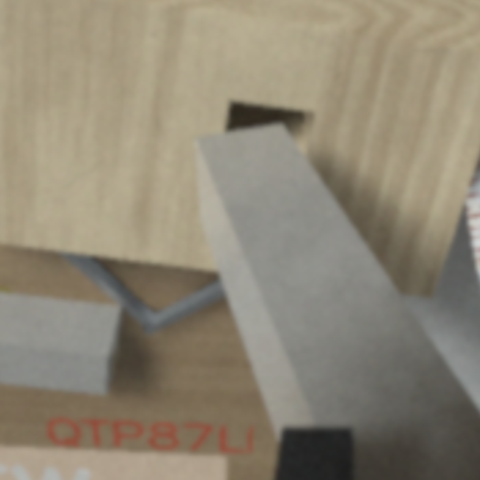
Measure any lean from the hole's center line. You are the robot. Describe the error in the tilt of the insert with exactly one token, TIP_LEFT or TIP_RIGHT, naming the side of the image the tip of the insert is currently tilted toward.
TIP_LEFT
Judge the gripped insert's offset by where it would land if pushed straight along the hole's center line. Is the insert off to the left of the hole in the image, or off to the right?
It's off to the left.
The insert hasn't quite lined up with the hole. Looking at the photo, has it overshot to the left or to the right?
It has overshot to the left.
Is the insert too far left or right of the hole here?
left
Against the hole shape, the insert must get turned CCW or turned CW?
CW
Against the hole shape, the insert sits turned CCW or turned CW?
CCW
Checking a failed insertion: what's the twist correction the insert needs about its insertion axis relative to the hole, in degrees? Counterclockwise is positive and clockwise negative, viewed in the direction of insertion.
-10°
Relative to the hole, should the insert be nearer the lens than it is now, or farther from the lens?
Farther
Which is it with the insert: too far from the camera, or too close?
Too close to the camera, 4.3 mm.
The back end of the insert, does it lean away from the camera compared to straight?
No
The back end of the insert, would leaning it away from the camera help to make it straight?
Yes
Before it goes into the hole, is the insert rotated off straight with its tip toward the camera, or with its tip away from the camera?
It's rotated with its tip away from the camera.
